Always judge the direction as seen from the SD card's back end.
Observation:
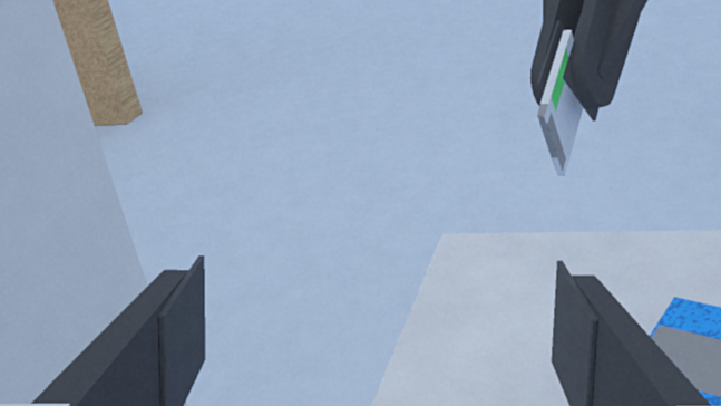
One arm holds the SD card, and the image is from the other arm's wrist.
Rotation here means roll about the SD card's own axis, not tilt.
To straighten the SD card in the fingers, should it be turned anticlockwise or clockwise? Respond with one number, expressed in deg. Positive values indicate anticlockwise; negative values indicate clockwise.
-16.6
